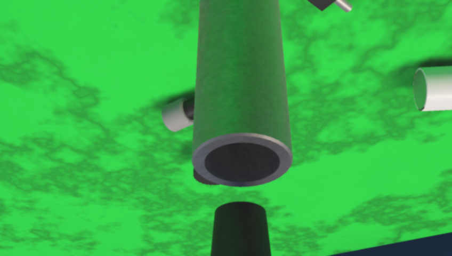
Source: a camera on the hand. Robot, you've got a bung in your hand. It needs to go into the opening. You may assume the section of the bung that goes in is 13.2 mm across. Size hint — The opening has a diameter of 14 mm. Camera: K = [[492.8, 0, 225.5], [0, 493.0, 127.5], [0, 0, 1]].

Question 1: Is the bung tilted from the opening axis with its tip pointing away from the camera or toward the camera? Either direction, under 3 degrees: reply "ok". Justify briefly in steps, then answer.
If it were straight, the bung would be seen about 64° from end-on
It's seen about 64° from end-on
Its tail end leans 64 - 64 = 0°
Final answer: ok
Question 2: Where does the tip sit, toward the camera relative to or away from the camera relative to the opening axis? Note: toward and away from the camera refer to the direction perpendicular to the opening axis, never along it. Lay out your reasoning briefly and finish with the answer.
Tip at (240, 213), opening at (242, 163)
Gap along the axis ≈ 5.1 mm
Pushed straight in, it lands at (240, 190)
Its miss has a component of 26.5 px away from the camera
Scale that way ≈ 2.59 px/mm
Offset = 26.5 / 2.59 = 10.2 mm
Final answer: away
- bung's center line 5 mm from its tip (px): (240, 237)
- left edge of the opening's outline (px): (204, 164)
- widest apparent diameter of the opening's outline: 75 px
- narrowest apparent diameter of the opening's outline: 39 px
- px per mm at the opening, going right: 5.4
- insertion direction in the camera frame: [0.00, -0.81, 0.58]
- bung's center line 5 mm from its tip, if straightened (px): (240, 237)
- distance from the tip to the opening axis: 10.2 mm
